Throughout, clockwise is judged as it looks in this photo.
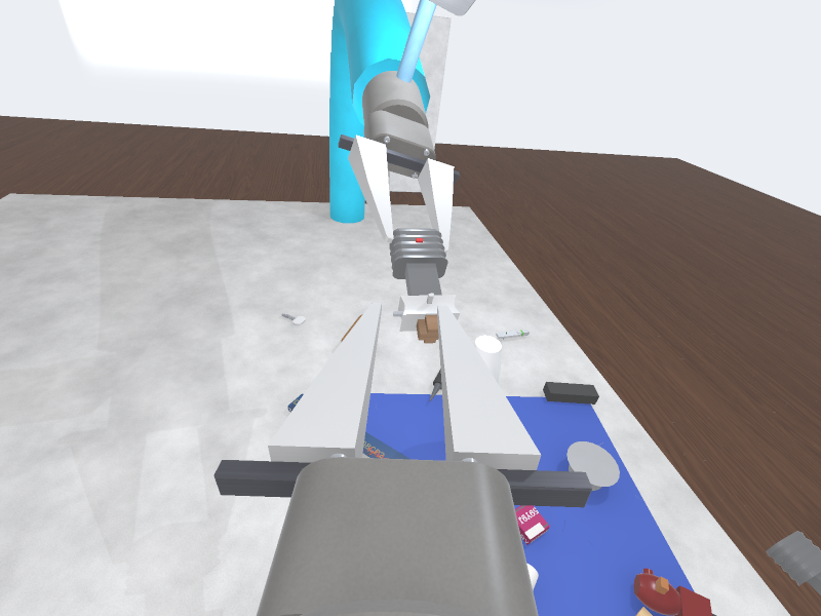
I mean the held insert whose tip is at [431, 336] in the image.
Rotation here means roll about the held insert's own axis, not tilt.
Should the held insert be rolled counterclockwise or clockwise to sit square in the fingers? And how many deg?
16° clockwise
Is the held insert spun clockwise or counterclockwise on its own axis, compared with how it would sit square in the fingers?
Counterclockwise
